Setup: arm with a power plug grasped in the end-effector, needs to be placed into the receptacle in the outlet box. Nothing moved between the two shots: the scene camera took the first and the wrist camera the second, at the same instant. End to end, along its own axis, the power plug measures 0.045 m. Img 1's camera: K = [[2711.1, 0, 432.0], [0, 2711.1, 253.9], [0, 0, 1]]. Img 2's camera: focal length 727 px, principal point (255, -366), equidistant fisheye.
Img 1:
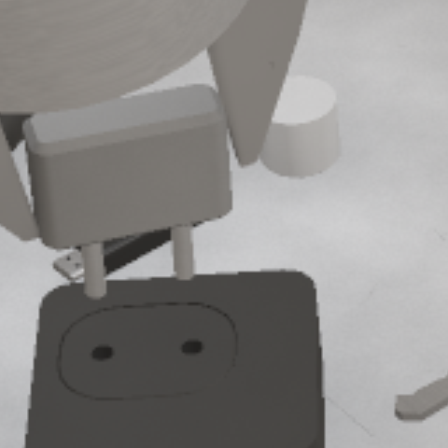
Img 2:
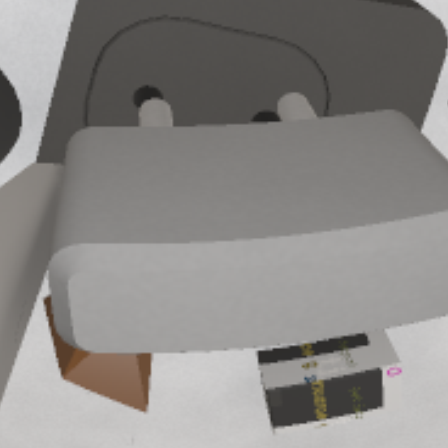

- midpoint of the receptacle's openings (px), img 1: (147, 350)
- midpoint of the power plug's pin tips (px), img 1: (140, 284)
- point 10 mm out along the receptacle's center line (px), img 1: (141, 314)
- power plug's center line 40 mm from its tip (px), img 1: (125, 131)
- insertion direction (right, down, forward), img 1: [0.05, 0.78, 0.63]
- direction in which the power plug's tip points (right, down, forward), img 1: [0.01, 0.78, 0.63]
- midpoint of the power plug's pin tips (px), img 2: (224, 109)
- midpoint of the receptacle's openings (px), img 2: (207, 112)
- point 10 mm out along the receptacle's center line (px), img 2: (211, 139)
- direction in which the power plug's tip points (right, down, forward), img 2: [-0.16, 0.21, 0.96]
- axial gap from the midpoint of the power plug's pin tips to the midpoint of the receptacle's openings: 12.7 mm
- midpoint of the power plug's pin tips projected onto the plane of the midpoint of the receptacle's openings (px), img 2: (217, 76)
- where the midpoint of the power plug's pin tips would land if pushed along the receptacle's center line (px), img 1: (147, 330)
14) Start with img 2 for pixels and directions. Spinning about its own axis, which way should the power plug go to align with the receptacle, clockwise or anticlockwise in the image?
It should go clockwise.
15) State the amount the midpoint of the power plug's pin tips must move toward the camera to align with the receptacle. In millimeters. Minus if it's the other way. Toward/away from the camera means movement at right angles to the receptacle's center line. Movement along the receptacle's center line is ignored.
-6.0
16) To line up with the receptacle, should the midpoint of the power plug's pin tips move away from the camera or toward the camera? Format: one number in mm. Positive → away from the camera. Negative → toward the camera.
6.0
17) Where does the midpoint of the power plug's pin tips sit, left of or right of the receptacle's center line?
right
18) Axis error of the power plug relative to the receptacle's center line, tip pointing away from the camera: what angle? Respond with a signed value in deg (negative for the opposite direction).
-1
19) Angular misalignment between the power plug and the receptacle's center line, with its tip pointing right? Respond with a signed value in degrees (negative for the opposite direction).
-2
